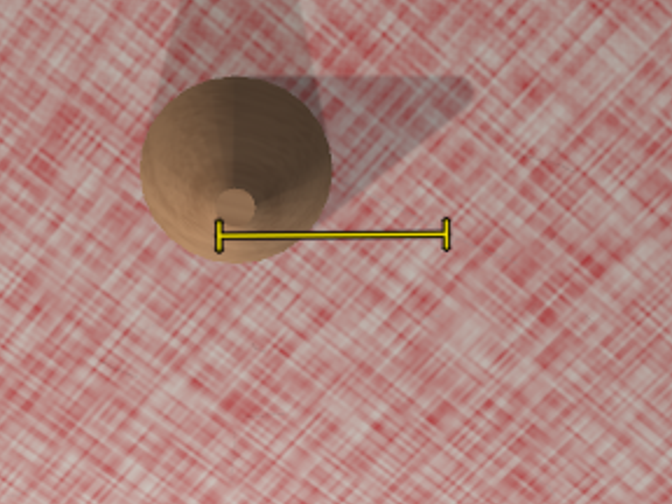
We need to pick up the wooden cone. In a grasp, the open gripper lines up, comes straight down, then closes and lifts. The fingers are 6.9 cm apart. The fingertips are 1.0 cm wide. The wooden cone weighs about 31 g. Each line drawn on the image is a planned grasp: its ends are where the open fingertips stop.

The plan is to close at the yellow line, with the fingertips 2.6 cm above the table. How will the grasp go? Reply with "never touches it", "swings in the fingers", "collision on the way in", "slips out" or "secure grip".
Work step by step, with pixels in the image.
Open fingertips: [219, 236] and [446, 234]
Way in: a finger hits the wooden cone at [217, 228].
Answer: collision on the way in
